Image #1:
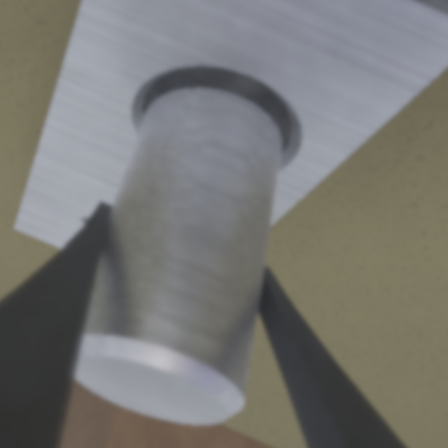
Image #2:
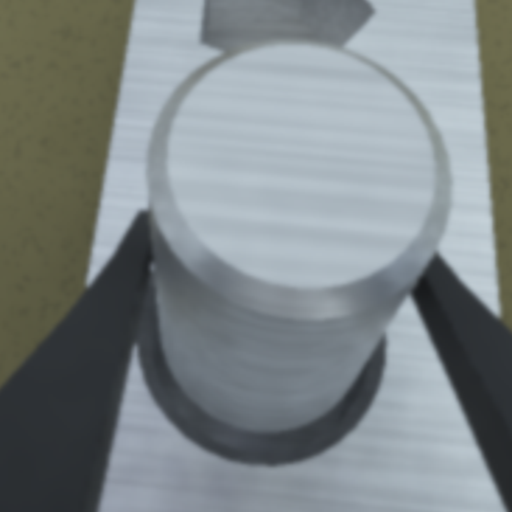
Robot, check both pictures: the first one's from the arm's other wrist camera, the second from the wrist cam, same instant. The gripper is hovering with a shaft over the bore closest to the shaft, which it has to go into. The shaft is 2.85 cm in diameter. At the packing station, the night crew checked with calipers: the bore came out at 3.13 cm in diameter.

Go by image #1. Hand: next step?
It's lined up and straight, so push it straight in.
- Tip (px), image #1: (212, 131)
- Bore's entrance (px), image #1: (213, 129)
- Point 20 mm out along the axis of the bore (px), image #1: (193, 209)
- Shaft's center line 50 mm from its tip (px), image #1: (151, 372)
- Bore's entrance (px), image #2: (260, 329)
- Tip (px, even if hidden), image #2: (261, 326)
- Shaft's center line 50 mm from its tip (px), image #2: (297, 170)
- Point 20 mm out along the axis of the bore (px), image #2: (271, 281)
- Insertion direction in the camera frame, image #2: [0.00, 0.55, 0.84]
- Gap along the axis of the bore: 0 mm
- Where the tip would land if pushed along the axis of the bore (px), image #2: (261, 326)
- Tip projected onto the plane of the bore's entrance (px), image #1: (212, 130)
